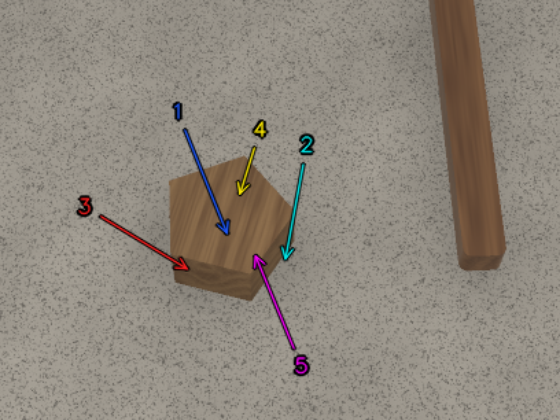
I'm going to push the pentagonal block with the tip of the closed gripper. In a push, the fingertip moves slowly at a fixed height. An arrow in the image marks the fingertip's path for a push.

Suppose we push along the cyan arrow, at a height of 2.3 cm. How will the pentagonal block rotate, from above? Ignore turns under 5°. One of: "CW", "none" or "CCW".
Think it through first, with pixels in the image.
The push goes from (303, 164) to (285, 258).
In the image, it goes mostly down.
The center of mass is at (227, 229). Projected to the push's height, it's at (226, 225).
The push's line passes right of the center of mass.
Pushing down, right of the center of mass, turns it clockwise.
Answer: CW
